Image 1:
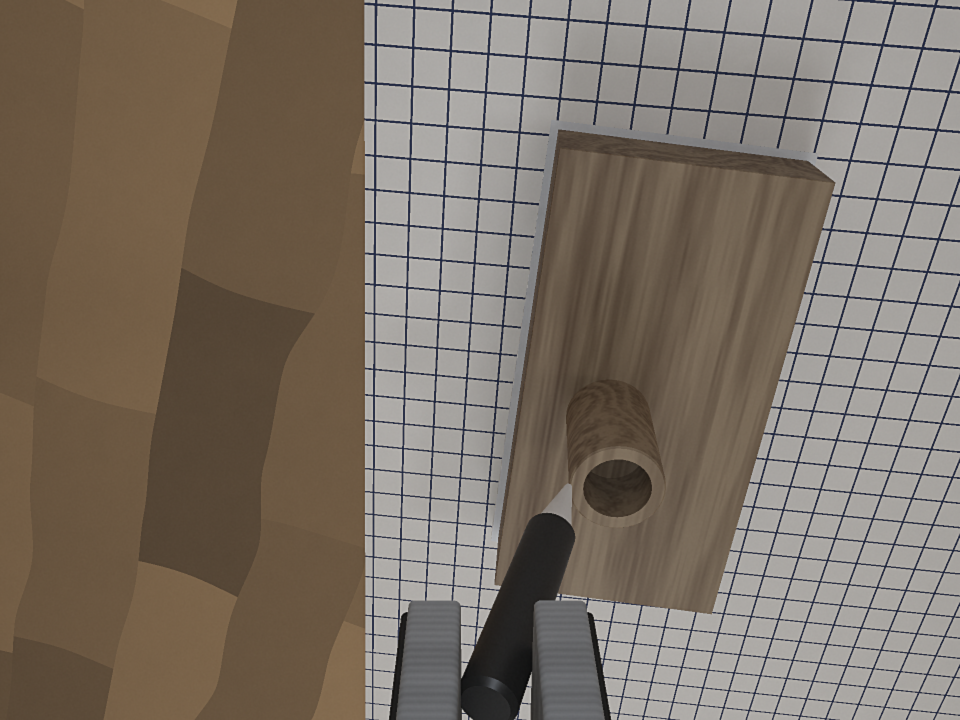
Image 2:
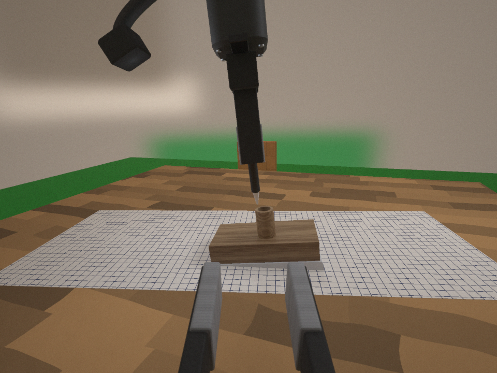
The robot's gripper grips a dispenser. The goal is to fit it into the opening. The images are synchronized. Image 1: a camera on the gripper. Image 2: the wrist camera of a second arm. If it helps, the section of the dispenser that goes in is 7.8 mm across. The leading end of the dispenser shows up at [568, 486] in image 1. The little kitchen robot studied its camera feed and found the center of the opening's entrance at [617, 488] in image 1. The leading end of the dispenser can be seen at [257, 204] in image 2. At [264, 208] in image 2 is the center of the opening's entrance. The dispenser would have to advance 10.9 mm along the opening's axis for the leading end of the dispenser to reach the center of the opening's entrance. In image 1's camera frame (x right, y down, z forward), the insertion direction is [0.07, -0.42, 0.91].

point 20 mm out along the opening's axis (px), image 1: [624, 542]
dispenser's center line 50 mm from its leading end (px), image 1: [507, 647]
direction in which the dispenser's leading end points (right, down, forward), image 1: [0.29, -0.40, 0.87]
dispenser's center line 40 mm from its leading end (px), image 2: [253, 172]
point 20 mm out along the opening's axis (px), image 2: [262, 192]
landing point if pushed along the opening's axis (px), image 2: [258, 213]
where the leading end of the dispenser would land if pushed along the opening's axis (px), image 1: [567, 460]
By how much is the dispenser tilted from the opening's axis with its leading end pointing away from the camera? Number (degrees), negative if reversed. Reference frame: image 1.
2
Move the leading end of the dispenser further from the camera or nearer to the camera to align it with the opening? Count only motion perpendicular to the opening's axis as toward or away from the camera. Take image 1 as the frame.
further
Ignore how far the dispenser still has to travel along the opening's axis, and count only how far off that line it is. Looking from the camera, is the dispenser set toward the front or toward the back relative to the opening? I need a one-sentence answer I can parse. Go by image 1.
It is set toward the front.
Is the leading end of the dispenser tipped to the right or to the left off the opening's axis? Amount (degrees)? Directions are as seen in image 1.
right, 13°
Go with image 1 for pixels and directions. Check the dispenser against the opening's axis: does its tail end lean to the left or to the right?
left
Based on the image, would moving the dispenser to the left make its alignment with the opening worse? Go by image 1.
Yes
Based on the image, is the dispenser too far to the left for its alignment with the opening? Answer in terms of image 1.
Yes
